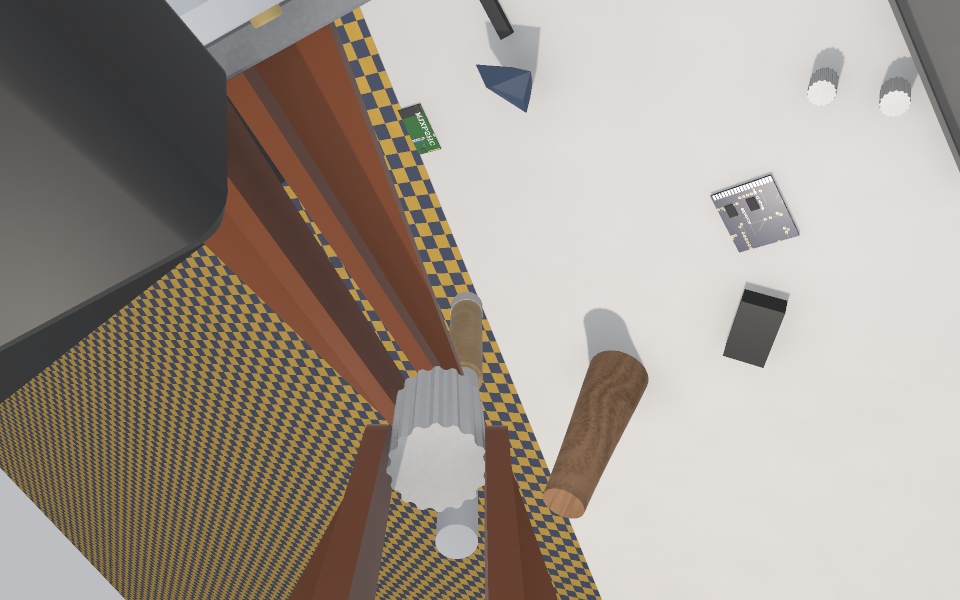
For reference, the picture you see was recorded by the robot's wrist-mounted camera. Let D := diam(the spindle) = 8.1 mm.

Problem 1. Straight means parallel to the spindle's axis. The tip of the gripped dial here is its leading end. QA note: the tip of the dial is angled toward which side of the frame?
Left
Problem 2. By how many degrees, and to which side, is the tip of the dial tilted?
2° to the left
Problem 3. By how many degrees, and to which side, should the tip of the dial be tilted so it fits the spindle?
2° to the right
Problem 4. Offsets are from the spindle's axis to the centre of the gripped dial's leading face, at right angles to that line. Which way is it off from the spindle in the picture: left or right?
Left
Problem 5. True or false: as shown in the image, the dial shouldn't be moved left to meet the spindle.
True
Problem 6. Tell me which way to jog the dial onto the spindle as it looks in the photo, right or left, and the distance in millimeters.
Right, 5 millimeters
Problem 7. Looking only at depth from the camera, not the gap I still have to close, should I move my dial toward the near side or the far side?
Toward the far side.
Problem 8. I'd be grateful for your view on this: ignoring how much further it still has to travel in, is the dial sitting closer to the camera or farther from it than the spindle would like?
closer
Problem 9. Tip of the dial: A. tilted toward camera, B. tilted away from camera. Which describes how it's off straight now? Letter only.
B
